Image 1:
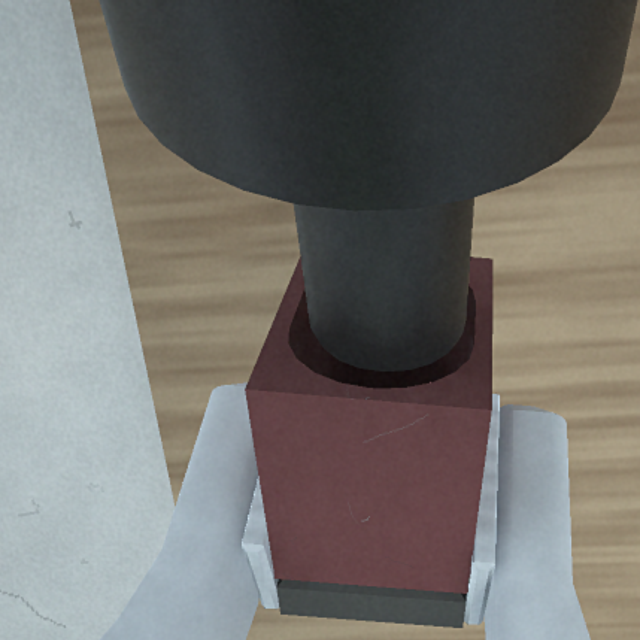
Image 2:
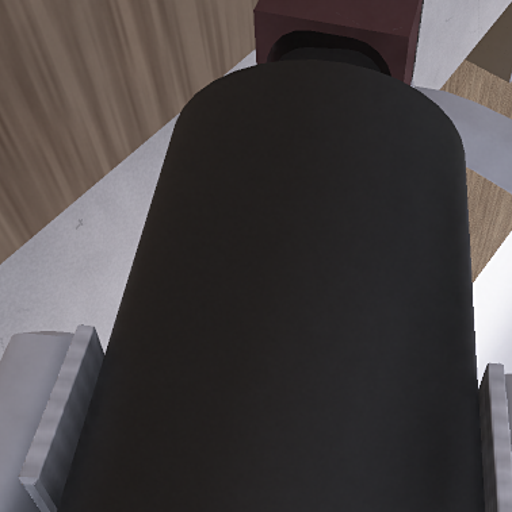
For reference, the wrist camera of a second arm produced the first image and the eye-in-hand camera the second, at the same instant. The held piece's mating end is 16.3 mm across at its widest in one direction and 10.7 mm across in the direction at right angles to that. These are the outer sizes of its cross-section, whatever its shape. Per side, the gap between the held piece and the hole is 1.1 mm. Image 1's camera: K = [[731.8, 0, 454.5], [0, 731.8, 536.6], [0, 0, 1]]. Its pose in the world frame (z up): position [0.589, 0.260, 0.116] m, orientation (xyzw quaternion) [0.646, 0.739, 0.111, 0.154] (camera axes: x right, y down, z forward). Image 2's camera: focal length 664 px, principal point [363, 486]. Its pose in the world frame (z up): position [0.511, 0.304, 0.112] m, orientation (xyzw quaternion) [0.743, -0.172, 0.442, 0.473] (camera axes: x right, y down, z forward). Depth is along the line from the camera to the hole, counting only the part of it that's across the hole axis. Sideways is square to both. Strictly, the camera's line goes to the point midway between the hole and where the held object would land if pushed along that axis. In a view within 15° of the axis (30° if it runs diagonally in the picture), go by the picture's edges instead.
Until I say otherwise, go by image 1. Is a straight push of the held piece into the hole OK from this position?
Not yet. Swing the held piece's back end 2° right and 7° away from the camera, pivoting on its leading end. Roll it 3° clockwise, as seen from its back end. Then push it straight in.

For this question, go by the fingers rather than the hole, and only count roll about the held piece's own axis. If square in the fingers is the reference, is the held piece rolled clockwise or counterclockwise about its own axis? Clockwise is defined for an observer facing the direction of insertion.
Counterclockwise

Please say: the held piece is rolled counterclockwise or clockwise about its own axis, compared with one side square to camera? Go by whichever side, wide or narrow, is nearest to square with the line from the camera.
Clockwise
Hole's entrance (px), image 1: [386, 314]
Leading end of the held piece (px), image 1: [390, 299]
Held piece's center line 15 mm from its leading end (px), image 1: [383, 66]
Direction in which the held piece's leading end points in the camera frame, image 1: [-0.04, 0.60, 0.80]
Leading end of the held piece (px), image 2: [328, 86]
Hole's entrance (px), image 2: [329, 83]
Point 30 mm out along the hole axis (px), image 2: [280, 214]
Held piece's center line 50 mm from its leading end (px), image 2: [296, 357]
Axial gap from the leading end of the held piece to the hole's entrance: 1.3 mm
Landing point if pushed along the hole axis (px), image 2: [330, 81]
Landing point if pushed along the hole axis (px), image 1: [390, 316]

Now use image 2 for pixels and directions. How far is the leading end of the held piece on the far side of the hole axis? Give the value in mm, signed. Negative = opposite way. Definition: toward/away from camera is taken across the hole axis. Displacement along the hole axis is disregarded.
-0.3
